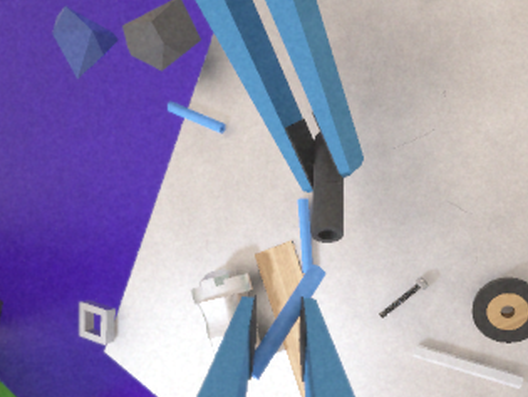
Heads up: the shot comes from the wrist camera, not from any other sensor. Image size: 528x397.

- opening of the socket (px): [327, 235]
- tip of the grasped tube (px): [318, 270]
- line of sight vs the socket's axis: 60°
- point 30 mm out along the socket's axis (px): [326, 309]
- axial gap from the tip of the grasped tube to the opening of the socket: 15.7 mm
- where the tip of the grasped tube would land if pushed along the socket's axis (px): [319, 232]

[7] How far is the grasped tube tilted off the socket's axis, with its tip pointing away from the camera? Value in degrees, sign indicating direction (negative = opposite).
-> +4

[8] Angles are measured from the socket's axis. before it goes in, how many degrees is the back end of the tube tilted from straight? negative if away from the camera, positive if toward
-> +4°

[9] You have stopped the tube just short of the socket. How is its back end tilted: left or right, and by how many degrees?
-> Left, 28°

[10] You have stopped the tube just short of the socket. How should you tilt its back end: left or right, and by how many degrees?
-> Right, 28°
